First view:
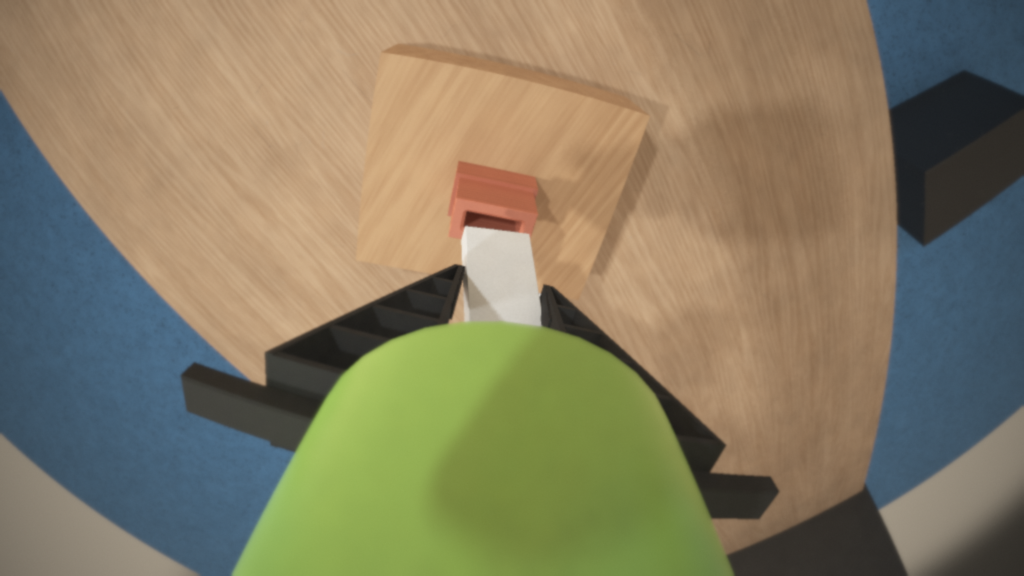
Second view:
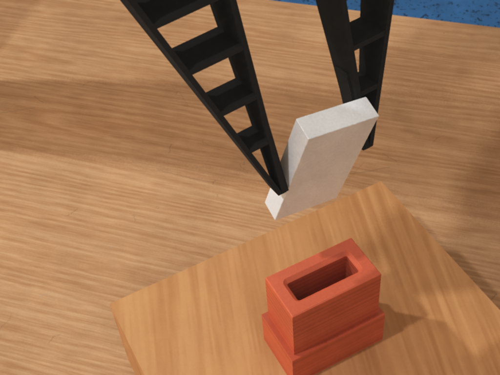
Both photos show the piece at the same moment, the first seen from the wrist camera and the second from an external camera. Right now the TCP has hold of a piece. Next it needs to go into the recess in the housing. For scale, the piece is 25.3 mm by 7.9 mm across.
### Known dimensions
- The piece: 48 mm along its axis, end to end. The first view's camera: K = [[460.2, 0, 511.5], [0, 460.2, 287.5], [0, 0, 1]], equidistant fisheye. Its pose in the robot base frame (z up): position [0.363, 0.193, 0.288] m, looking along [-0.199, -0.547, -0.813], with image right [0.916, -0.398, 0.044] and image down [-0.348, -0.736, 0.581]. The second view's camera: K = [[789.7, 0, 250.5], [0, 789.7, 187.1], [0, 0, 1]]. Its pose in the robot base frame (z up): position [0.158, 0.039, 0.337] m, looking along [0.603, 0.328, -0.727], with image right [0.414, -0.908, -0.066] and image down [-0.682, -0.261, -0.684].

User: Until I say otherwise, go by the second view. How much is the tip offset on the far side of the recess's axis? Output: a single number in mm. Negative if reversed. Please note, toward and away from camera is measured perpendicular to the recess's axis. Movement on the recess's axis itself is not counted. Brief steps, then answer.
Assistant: The second view: tip at (301, 200), recess at (322, 275)
The first view: tip at (495, 236), recess at (492, 226)
Let g be the gap along the axis, d the offset away from the second view's camera, and s the offset to the right in the second view
s ≈ -7.4 mm
In the second view it looks 26.2 mm out along the axis: 0.6 g + 0.8 d + 0.02 s = 26.2
In the first view it looks 4.3 mm out along the axis: 0.47 g - 0.64 d + 0.61 s = 4.3
Solving: g = 31.5 mm, d = 9.3 mm
So: +9.3
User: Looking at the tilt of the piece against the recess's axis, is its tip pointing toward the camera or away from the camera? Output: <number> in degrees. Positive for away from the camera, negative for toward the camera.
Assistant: +11
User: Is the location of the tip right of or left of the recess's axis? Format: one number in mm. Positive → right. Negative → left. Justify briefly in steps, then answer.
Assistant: Tip at (301, 200), recess at (322, 275)
Gap along the axis ≈ 31.5 mm
Pushed straight in, it lands at (302, 255)
Its miss has a component of 19.9 px left
Scale that way ≈ 2.68 px/mm
Offset = 19.9 / 2.68 = 7.4 mm
So: -7.4
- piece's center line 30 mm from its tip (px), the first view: (501, 299)
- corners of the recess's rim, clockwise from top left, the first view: (466, 212), (522, 223), (517, 239), (462, 228)
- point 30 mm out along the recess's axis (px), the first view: (493, 260)
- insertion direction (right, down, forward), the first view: [-0.04, -0.58, 0.81]
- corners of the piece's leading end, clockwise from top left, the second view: (264, 202), (325, 180), (336, 197), (275, 220)
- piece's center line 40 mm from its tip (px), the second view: (330, 133)
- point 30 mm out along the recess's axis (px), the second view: (322, 222)
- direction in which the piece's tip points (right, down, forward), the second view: [-0.18, 0.53, 0.83]
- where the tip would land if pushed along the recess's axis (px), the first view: (494, 202)
